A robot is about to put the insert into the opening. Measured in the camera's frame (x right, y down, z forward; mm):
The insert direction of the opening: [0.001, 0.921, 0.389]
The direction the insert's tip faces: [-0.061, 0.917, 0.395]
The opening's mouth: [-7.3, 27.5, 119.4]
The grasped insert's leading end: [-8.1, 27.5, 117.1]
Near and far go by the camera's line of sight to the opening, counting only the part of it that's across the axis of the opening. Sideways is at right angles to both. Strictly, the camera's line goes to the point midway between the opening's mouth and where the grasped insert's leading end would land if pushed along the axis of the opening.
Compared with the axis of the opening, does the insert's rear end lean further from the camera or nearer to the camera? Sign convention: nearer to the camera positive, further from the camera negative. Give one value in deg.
1
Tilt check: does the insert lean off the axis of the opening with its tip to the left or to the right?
left
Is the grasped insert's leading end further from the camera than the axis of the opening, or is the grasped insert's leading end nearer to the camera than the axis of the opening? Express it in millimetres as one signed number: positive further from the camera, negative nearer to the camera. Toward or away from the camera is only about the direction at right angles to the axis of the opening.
-2.1
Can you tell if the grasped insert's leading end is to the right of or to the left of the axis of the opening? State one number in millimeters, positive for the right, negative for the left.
-1.0
